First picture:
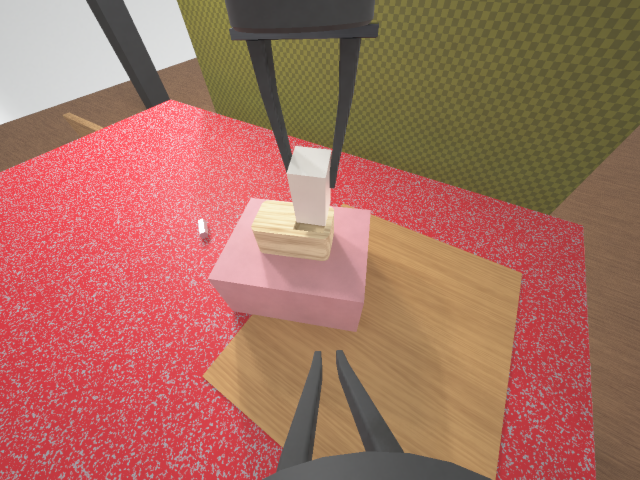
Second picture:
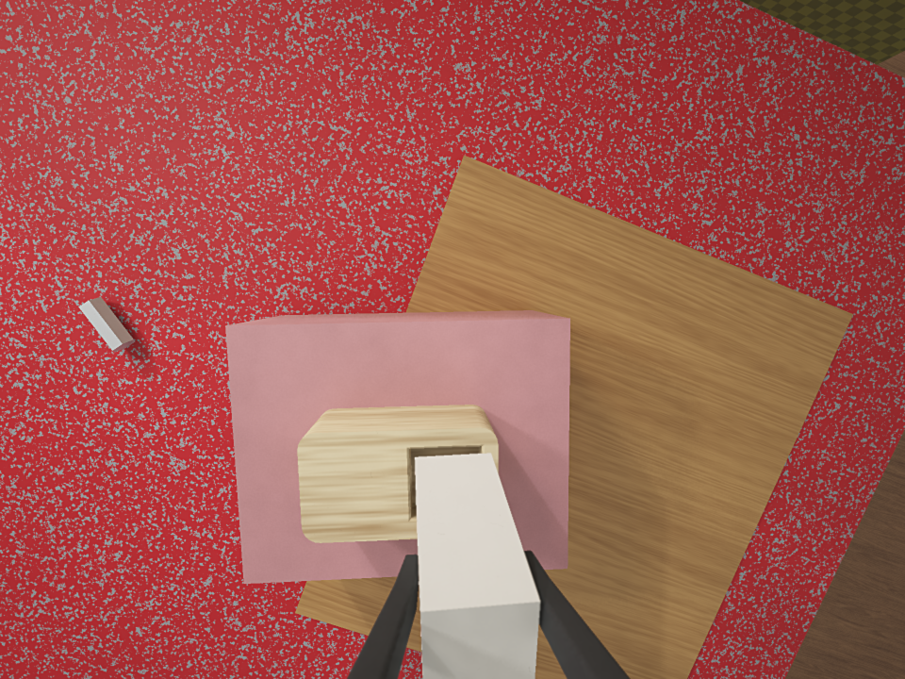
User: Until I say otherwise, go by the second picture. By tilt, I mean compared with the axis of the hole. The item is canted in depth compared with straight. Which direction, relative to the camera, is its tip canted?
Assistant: Toward the camera
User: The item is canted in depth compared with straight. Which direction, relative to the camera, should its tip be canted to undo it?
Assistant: Away from the camera
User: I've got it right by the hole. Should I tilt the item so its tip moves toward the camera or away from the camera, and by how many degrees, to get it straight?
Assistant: Tip away from the camera, 11°
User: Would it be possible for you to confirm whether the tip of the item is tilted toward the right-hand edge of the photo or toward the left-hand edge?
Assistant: It is tilted toward the left-hand edge.
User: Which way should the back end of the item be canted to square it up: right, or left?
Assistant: It should be canted left.
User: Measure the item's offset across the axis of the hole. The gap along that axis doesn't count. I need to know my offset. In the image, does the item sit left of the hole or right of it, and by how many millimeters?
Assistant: Right of it, 2.8 mm
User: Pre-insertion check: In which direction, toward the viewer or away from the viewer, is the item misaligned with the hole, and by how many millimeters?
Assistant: Toward the viewer, 2.2 mm
